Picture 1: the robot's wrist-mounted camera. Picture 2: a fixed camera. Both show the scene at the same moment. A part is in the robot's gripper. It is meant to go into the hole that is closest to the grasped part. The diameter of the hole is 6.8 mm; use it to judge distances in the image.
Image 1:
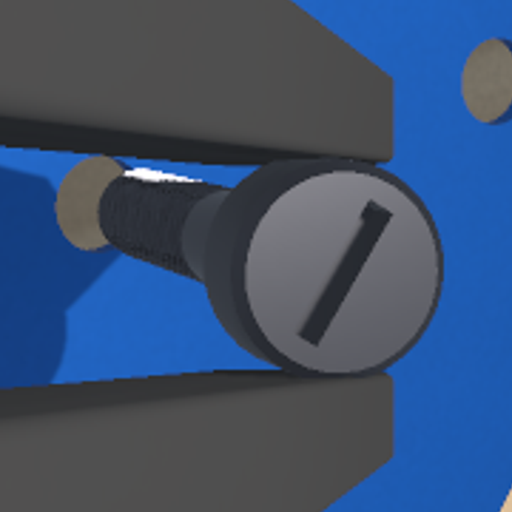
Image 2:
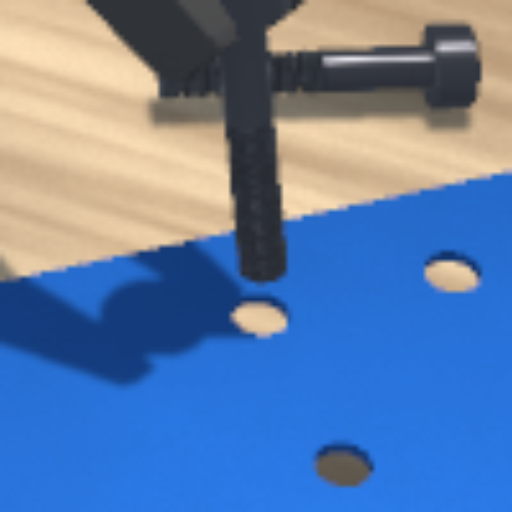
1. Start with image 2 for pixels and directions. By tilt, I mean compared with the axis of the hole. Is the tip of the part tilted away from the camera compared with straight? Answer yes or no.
no
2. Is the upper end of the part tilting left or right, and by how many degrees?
Left, 11 degrees
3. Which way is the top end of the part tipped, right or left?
It's tipped left.
